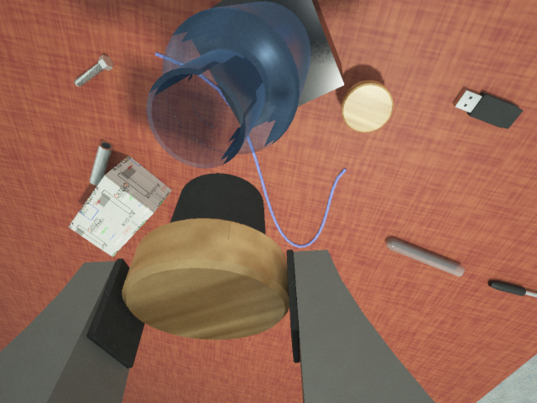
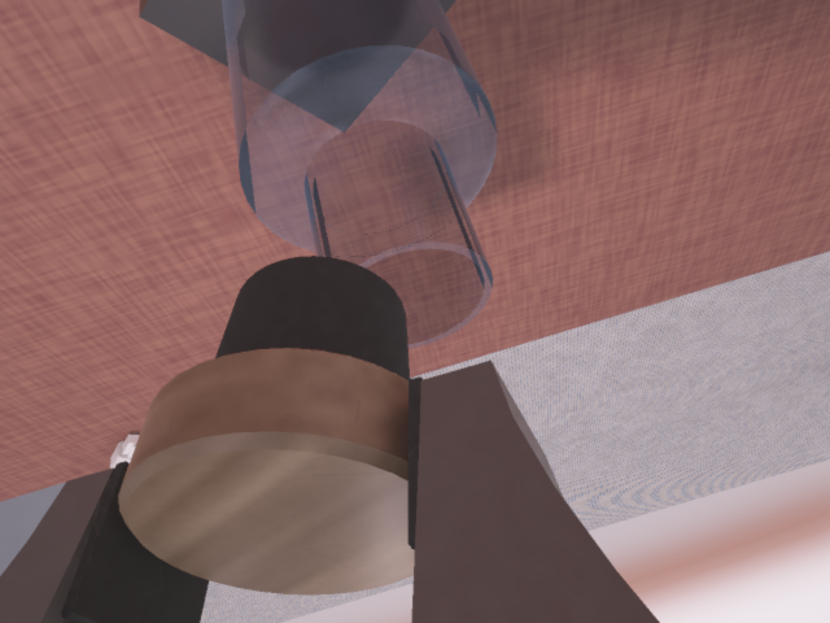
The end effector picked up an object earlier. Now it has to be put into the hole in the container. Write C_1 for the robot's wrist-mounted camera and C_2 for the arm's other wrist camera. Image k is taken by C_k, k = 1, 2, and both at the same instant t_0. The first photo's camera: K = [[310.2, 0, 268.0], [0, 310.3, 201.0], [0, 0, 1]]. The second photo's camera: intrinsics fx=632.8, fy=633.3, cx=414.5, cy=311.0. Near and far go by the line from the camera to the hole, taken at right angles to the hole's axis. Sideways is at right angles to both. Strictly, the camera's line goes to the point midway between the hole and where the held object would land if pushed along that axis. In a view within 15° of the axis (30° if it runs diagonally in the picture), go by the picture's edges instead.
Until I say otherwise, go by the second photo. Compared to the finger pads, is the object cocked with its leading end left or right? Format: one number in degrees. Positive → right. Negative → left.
0
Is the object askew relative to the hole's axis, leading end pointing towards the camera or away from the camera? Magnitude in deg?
9° away
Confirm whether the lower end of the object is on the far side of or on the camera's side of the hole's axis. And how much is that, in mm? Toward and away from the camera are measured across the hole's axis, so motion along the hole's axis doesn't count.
14.9 mm to the camera's side
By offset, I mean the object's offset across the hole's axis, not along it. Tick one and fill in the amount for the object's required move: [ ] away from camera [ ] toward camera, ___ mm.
Away from camera, 14.9 mm
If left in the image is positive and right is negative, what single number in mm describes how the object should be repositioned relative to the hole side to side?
-13.0 mm
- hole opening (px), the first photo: [195, 122]
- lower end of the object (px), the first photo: [222, 205]
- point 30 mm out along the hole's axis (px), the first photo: [135, 180]
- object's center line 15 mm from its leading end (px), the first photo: [215, 253]
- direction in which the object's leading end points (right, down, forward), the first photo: [0.00, -0.71, 0.70]
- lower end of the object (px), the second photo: [321, 320]
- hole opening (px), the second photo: [412, 301]
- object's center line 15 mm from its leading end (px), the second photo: [308, 418]
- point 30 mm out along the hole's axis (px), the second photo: [464, 479]
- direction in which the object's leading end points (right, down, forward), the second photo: [0.00, -0.71, 0.70]
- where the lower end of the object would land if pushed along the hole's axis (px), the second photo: [310, 259]
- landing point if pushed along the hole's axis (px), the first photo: [232, 184]
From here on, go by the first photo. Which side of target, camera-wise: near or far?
Far.
